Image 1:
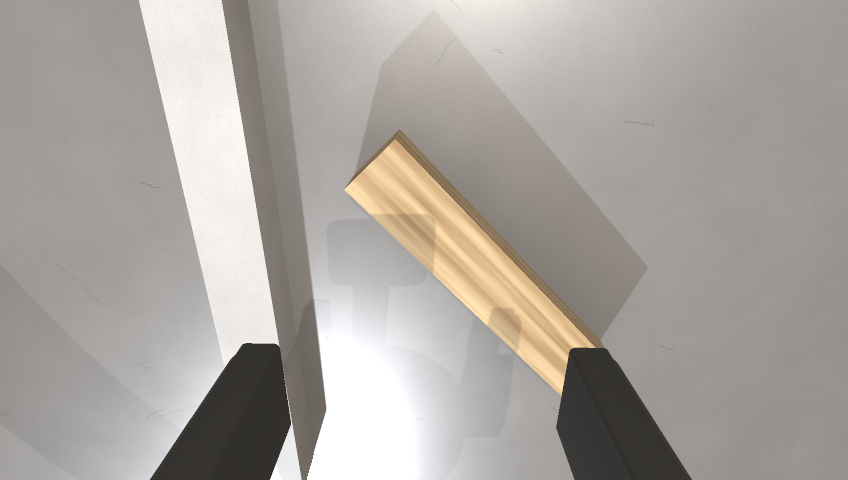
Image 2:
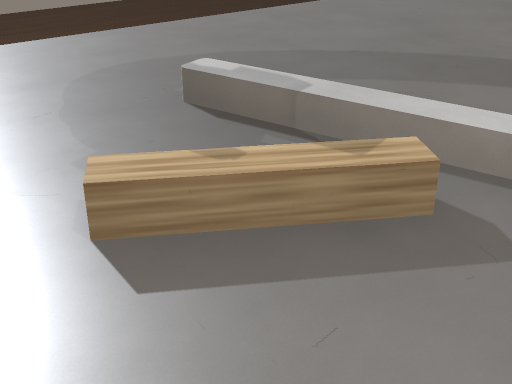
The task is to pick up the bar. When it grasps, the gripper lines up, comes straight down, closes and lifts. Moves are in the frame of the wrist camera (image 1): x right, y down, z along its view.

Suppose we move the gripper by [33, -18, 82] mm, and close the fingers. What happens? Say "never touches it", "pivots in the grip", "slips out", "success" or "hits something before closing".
success

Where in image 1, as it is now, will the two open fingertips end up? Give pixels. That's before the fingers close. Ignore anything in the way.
[425, 278] and [574, 280]

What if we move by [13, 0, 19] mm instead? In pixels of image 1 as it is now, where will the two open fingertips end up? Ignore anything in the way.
[356, 361] and [586, 364]

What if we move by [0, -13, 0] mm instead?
[286, 329] and [561, 333]
